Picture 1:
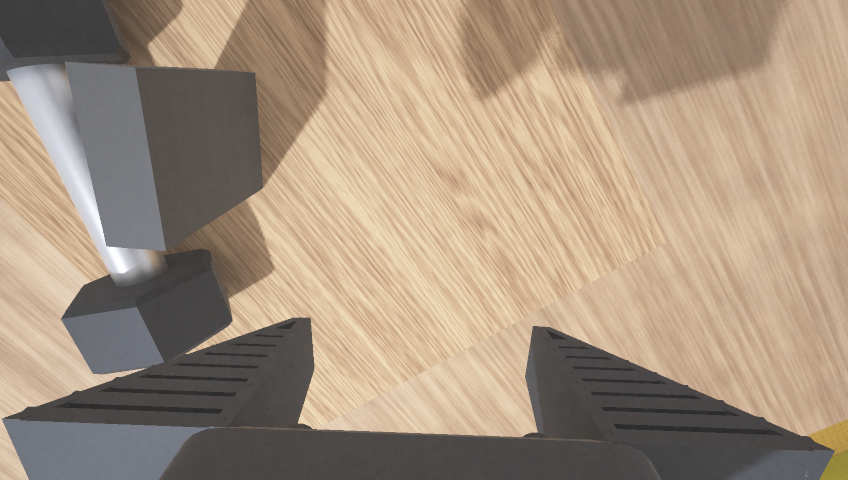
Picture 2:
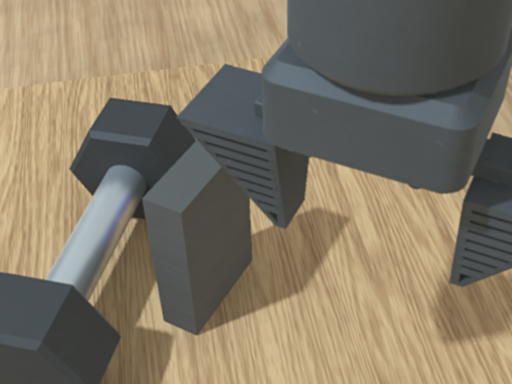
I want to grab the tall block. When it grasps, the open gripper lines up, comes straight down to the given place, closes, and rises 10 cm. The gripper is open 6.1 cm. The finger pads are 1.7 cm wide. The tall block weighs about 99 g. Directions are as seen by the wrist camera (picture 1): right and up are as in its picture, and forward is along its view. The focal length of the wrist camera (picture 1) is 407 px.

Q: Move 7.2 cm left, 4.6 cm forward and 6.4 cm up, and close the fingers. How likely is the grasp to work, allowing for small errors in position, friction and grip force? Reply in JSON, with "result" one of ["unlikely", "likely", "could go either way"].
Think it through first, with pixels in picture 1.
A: Open fingertips: [163, 151] and [317, 157]
Their height above the table: 5.8 cm
Way in: a finger hits the tall block at [112, 192].
Answer: {"result": "unlikely"}

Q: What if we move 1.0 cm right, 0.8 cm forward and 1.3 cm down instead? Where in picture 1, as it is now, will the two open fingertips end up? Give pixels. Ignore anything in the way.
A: [353, 379] and [556, 387]

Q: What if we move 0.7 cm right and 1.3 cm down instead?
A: [336, 389] and [552, 397]

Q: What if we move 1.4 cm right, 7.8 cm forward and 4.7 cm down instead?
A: [387, 400] and [515, 404]

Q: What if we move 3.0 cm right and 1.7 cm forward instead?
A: [419, 330] and [608, 337]

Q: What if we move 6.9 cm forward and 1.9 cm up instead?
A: [354, 262] and [489, 267]

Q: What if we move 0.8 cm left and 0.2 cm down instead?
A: [283, 350] and [499, 358]

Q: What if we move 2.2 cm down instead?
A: [312, 420] and [528, 429]
